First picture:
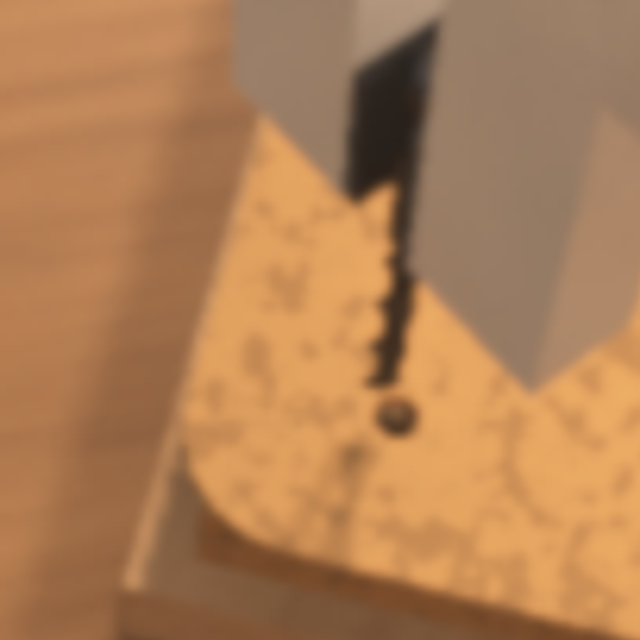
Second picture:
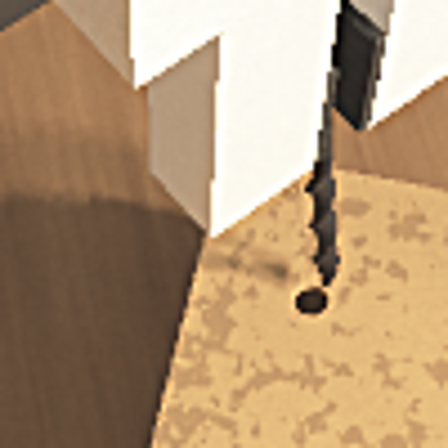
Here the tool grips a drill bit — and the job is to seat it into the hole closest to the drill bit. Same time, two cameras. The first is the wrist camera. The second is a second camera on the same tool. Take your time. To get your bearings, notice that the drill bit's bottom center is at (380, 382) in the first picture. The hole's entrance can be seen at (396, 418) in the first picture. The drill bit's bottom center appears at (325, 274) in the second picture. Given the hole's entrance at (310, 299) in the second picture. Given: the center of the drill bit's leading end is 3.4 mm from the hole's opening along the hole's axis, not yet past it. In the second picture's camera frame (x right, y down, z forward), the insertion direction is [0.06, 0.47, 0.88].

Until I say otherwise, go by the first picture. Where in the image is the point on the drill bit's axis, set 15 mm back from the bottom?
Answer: (393, 315)
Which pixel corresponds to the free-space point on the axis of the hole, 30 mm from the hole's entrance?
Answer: (438, 259)
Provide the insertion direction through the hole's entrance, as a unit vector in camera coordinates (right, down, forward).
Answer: [-0.03, 0.46, 0.89]
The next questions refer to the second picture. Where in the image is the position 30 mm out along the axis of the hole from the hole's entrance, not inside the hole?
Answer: (317, 185)
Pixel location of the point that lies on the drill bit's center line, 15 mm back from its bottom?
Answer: (322, 215)
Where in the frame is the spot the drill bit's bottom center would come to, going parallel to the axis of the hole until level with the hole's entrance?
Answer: (325, 286)
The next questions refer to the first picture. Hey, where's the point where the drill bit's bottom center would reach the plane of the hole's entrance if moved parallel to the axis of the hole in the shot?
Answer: (376, 398)
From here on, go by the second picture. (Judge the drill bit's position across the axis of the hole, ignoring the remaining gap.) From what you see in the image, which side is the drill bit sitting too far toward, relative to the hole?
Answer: The right
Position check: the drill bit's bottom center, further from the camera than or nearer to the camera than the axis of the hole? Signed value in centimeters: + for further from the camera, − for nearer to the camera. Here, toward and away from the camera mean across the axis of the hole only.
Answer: 0.18
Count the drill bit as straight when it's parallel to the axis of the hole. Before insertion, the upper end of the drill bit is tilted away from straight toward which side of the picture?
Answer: Left
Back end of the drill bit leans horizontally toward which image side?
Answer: Left
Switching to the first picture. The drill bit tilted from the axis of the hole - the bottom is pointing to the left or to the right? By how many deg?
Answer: 1° right
